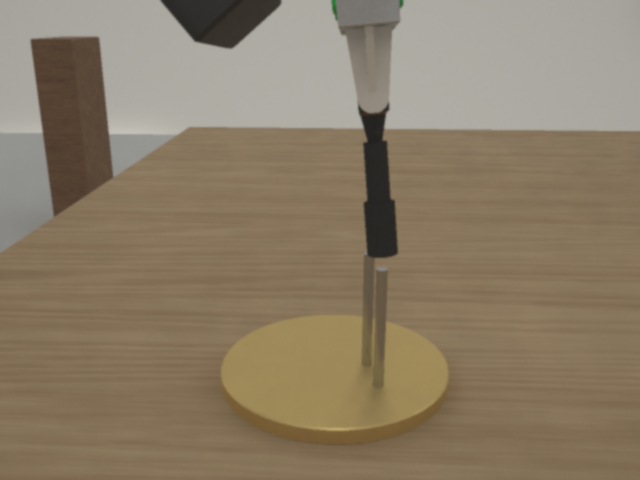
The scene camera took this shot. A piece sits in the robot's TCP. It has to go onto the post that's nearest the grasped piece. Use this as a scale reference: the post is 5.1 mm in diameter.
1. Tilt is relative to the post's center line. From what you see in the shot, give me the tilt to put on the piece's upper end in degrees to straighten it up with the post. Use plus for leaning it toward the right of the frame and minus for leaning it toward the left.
6°

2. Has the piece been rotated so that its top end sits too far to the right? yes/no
no

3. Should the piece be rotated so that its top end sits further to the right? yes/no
yes

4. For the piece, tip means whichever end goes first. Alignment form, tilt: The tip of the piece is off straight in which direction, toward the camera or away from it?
The tip is off straight by 4° toward the camera.

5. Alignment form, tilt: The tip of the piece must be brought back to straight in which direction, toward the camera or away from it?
The tip must be brought back 4° away from the camera.
